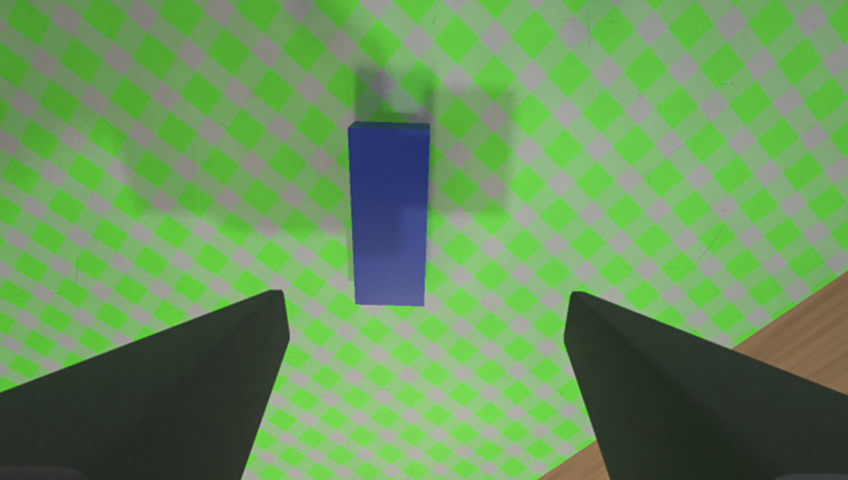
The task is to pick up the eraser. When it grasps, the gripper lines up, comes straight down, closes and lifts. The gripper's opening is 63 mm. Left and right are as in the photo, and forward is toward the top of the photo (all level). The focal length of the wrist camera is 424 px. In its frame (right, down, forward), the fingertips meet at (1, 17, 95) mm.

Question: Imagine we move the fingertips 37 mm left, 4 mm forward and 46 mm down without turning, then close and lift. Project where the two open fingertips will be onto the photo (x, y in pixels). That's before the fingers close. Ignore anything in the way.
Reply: (214, 223) and (410, 225)

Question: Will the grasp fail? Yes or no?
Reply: Yes

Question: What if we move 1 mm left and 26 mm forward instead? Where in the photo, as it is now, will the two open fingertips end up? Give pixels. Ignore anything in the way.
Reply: (266, 203) and (581, 204)

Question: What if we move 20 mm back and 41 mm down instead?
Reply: (332, 295) and (521, 296)
